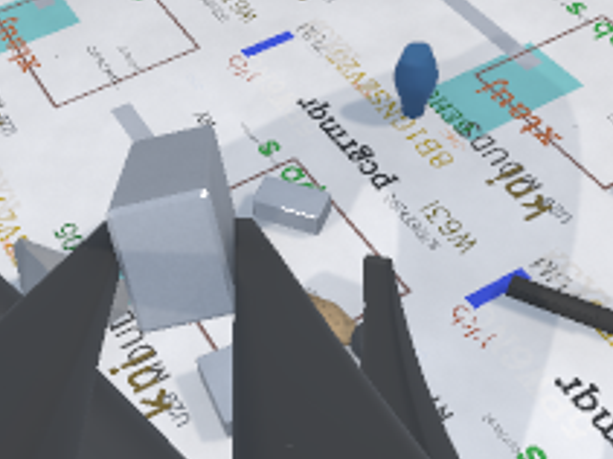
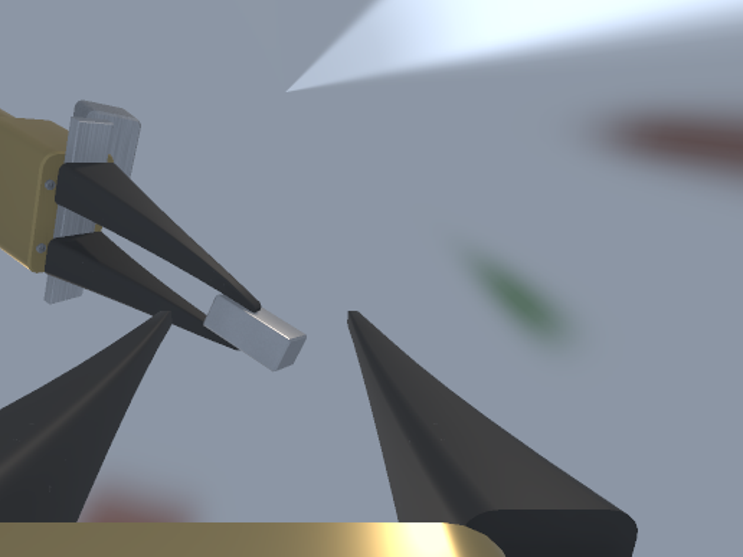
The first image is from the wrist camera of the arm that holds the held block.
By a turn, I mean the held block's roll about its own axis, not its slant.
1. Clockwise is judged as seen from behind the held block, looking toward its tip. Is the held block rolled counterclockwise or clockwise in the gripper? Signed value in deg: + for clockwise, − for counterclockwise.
-13
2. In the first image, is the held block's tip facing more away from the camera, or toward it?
Away
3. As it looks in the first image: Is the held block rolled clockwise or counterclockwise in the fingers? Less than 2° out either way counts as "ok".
Counterclockwise
